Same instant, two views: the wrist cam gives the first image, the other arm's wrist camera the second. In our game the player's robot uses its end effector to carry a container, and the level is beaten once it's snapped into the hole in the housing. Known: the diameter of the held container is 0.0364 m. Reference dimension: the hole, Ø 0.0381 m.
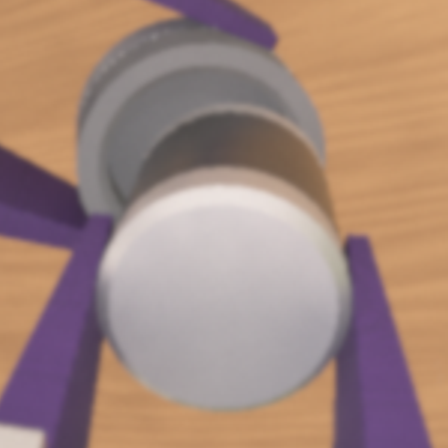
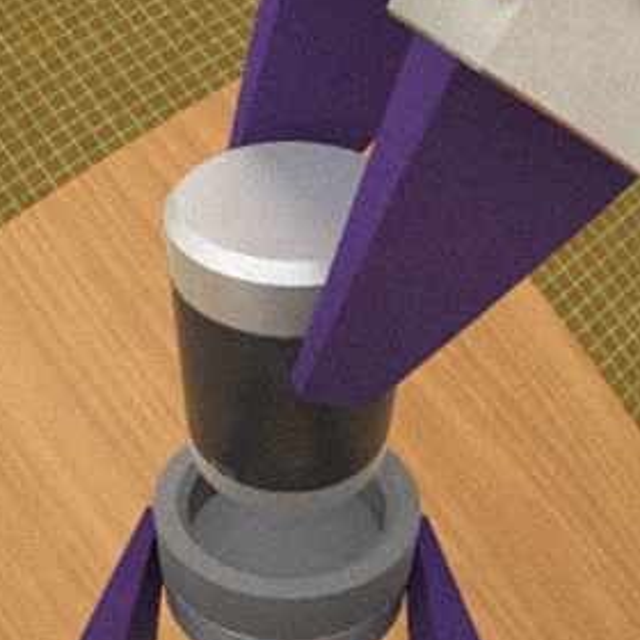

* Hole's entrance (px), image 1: [203, 165]
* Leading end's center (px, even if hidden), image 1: [232, 192]
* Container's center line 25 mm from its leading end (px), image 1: [228, 241]
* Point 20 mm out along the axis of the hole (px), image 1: [217, 207]
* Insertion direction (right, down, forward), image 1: [-0.15, -0.22, 0.97]
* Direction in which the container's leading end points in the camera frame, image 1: [0.04, -0.13, 0.99]
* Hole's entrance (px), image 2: [287, 494]
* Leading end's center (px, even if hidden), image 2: [288, 437]
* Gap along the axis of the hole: 10.0 mm
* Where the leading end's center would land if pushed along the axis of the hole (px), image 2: [286, 478]
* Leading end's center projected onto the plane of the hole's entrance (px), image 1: [224, 172]
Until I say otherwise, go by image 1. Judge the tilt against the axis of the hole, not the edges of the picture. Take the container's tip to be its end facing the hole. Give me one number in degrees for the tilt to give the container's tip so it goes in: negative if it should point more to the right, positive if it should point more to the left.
+8°
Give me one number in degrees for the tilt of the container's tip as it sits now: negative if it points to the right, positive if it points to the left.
-8°
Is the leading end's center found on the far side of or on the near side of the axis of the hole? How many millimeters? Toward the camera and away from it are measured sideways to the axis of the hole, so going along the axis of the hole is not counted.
Far side, 3.1 mm
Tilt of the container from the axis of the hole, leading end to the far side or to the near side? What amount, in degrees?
Far side, 8°
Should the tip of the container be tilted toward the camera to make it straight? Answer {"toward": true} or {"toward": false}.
{"toward": true}
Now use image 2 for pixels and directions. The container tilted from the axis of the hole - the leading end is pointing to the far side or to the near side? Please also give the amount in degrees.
Far side, 12°
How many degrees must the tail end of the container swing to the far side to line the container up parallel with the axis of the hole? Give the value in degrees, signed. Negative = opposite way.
12
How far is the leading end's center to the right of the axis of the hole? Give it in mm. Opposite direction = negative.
-0.2
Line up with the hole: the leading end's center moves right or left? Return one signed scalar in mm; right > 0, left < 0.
0.2
